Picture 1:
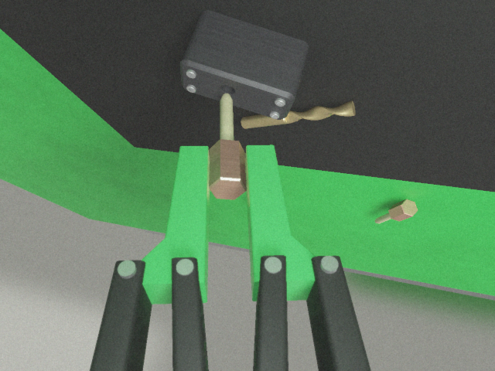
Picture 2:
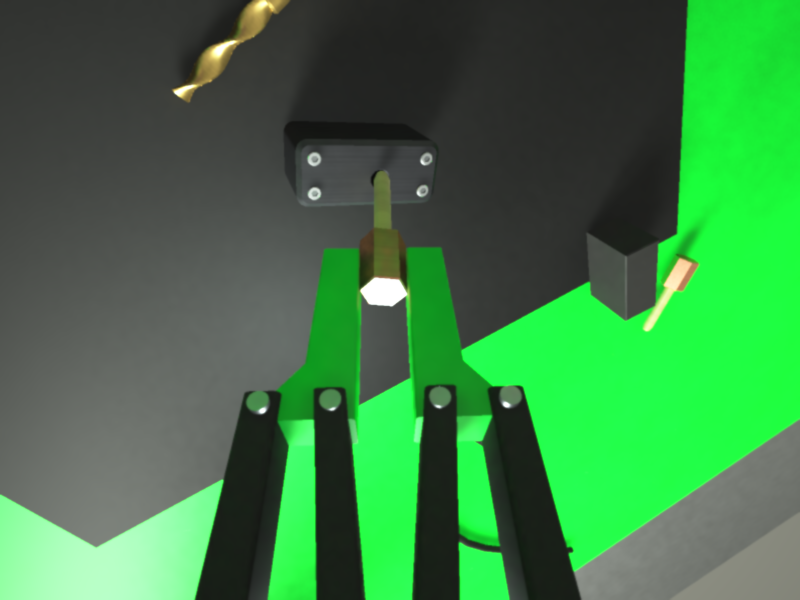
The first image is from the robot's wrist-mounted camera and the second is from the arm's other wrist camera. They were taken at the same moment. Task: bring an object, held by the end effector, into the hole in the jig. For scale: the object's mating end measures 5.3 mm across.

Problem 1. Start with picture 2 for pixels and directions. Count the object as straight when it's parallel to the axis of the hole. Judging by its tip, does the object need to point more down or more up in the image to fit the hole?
down
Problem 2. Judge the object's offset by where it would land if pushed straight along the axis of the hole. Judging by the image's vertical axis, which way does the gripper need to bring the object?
Down
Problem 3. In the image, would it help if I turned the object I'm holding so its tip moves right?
No
